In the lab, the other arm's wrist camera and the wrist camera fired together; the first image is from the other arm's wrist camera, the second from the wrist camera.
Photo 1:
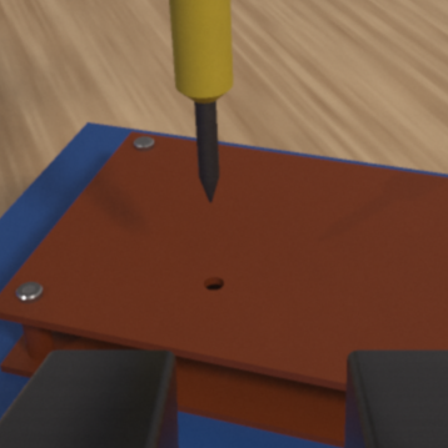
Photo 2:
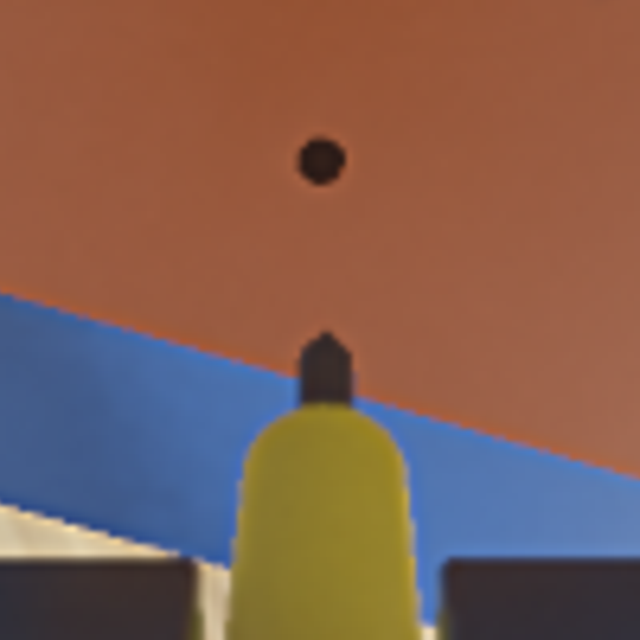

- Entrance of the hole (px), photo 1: (214, 283)
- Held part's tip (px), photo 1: (210, 201)
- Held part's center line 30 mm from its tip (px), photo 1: (201, 31)
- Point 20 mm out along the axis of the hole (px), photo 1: (209, 193)
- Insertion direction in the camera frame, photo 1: [0.01, 0.84, 0.55]
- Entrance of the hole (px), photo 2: (321, 161)
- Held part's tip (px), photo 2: (326, 333)
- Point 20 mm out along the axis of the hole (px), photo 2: (320, 240)
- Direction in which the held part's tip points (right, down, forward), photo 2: [0.01, -0.28, 0.96]
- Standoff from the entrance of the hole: 22 mm
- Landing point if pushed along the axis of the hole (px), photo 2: (326, 232)
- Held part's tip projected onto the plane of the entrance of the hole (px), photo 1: (215, 304)
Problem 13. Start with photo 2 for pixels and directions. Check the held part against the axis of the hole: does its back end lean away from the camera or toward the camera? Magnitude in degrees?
0°
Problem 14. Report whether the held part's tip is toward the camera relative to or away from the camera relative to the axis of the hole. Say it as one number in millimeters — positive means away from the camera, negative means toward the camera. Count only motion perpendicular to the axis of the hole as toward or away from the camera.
+6
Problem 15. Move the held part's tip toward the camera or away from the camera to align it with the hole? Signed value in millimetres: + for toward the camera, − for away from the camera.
+6
